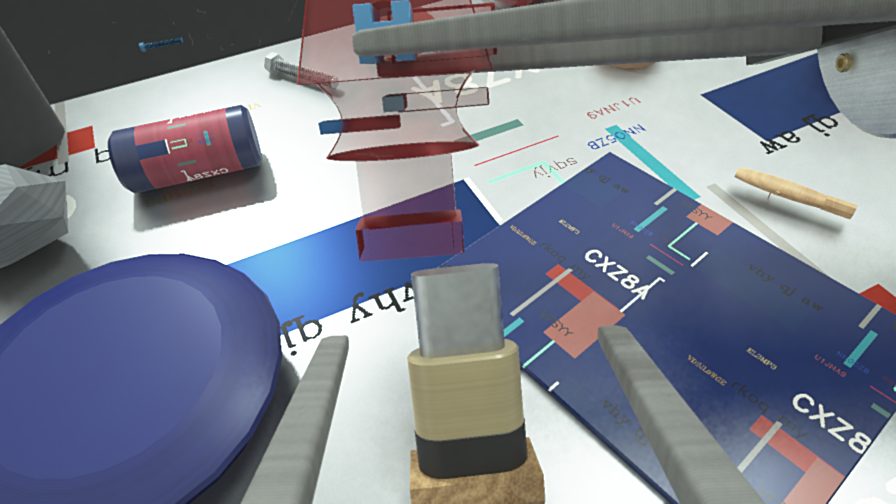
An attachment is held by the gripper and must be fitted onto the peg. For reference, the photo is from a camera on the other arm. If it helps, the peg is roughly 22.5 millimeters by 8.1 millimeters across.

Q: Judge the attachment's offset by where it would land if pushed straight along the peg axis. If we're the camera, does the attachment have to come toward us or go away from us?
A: toward us
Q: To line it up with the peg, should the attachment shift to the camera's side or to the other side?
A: the camera's side
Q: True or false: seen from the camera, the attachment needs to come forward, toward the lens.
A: True
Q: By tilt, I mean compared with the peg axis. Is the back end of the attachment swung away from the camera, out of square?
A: No
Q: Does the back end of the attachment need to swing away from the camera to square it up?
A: Yes
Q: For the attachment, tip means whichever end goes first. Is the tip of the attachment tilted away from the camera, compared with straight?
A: Yes
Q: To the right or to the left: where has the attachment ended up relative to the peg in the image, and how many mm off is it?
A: To the left, 11 mm
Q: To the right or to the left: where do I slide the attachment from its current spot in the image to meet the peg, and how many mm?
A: To the right, 11 mm
